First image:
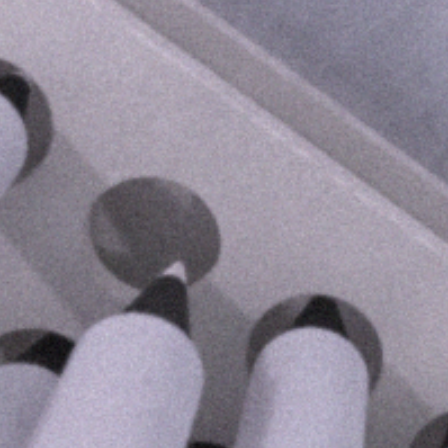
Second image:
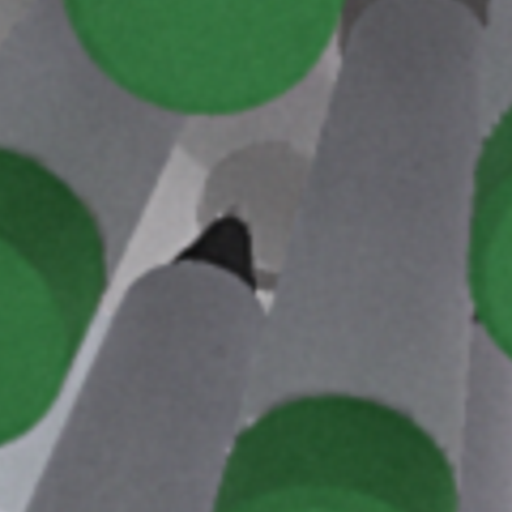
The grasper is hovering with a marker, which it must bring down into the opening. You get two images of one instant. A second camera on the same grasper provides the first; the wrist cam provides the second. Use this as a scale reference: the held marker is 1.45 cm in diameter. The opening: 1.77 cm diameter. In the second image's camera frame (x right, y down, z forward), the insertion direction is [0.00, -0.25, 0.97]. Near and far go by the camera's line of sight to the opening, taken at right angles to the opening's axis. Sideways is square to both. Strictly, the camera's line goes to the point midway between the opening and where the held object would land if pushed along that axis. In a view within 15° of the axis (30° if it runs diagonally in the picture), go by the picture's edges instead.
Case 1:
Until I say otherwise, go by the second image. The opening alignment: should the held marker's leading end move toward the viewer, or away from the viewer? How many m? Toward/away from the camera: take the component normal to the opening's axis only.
away, 0.0009 m
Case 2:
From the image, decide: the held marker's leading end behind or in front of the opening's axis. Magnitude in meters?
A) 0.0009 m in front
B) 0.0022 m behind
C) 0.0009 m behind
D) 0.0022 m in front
A
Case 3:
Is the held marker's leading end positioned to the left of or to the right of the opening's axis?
left
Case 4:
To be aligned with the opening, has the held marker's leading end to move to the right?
yes
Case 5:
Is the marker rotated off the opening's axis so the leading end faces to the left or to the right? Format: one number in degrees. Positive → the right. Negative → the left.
+0.3
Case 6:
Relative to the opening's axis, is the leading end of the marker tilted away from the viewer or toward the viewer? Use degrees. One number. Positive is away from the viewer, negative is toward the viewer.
+0.6
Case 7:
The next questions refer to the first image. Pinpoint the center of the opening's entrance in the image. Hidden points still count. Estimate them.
(151, 243)
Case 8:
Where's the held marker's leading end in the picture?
(178, 266)
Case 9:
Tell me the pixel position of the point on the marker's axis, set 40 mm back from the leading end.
(121, 414)
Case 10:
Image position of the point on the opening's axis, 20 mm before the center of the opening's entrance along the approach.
(122, 304)
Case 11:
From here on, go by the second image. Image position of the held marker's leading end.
(240, 206)
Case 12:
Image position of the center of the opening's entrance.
(279, 218)
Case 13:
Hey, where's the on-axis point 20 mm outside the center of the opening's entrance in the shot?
(254, 299)
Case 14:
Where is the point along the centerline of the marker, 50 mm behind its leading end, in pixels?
(156, 432)
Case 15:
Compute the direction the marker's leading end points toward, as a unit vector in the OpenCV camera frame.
[0.00, -0.24, 0.97]
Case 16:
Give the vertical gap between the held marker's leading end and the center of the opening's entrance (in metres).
0.0023 m
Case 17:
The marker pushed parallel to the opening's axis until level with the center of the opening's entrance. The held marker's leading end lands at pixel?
(243, 198)
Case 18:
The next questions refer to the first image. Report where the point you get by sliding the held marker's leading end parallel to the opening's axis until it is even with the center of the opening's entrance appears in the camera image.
(181, 260)
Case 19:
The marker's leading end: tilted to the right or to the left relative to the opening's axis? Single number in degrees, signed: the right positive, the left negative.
-0.3
